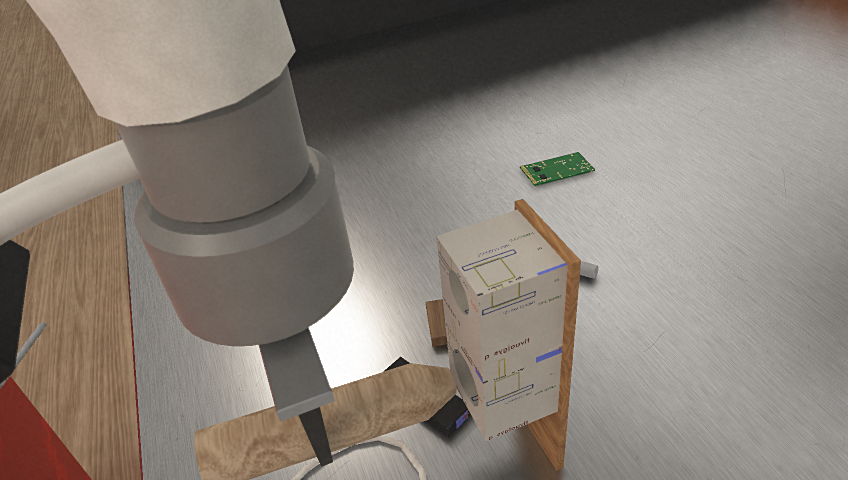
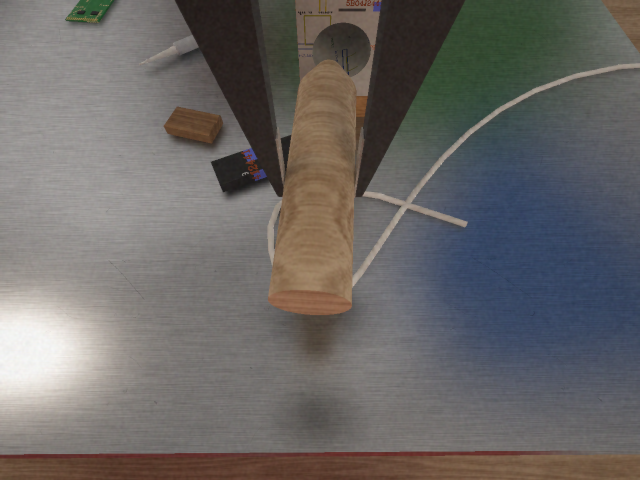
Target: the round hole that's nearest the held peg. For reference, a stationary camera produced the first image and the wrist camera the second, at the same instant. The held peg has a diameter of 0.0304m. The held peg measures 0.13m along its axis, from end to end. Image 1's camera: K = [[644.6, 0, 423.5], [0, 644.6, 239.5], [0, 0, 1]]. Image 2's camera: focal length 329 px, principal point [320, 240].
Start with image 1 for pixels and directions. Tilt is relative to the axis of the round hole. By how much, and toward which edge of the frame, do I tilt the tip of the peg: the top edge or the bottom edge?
3° toward the top edge

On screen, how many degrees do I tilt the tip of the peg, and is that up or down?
3°, up

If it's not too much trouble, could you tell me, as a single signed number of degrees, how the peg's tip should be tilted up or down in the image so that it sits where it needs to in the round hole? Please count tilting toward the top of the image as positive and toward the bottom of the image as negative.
+3°

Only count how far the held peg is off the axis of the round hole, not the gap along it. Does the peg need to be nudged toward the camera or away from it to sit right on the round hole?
Toward it

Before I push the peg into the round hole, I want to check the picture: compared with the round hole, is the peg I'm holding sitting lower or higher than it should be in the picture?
higher

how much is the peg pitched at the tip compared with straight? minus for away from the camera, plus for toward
+2°
